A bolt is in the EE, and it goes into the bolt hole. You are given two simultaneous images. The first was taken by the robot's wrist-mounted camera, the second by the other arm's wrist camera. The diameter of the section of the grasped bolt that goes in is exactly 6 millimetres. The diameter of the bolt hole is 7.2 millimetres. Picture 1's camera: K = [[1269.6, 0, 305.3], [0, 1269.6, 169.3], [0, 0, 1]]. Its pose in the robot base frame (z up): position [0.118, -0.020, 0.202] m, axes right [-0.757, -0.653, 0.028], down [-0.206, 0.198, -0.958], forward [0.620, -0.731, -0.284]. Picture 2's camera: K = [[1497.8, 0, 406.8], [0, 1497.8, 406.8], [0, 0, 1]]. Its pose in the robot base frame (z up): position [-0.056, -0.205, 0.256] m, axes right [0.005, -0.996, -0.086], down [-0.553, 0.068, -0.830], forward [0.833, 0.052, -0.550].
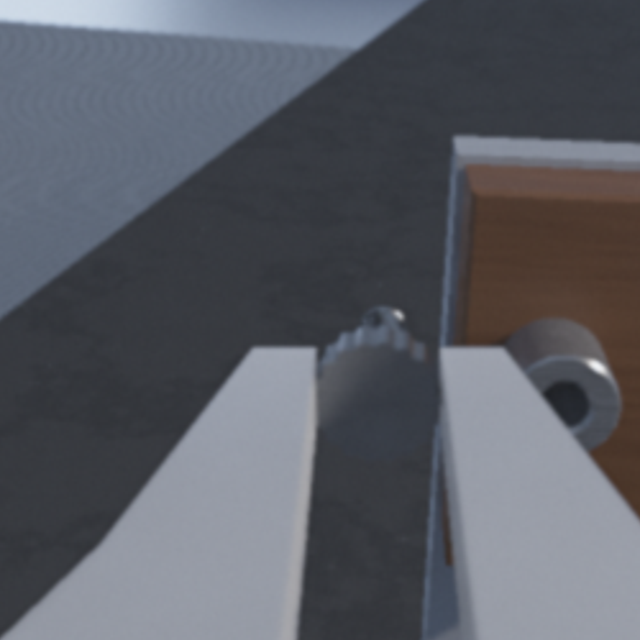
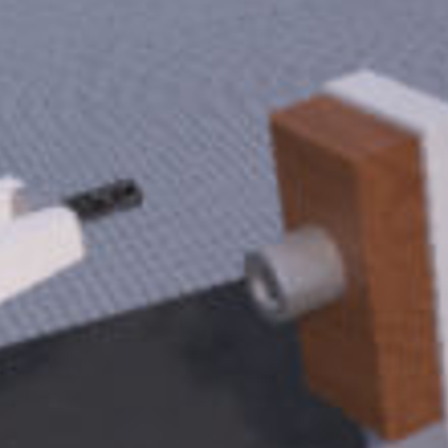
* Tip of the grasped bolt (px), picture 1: (382, 327)
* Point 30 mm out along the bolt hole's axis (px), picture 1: (601, 529)
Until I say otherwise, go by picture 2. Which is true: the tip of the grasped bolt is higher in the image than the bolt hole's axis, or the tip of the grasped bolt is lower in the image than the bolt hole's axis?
Higher
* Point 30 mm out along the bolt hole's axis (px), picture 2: (124, 346)
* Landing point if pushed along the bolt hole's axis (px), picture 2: (182, 174)
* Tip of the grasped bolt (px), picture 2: (135, 191)
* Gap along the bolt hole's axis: 10.4 mm
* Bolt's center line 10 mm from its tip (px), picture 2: (88, 206)
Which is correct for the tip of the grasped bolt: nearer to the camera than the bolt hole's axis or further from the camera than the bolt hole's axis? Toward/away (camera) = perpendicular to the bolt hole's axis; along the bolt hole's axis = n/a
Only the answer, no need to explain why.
Further
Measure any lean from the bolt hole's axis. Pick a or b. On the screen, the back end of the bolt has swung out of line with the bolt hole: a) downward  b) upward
b
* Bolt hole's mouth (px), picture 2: (264, 286)
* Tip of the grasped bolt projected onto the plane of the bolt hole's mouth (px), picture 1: (382, 296)
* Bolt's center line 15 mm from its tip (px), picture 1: (378, 375)
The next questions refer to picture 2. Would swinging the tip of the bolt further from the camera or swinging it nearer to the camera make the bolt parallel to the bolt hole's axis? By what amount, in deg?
1° further
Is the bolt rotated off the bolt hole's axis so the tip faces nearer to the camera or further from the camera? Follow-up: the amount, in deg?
1° nearer
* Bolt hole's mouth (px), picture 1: (564, 408)
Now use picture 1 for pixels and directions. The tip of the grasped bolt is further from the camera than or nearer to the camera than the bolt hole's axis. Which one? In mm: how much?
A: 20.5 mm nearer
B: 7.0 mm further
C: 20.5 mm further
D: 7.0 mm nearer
A
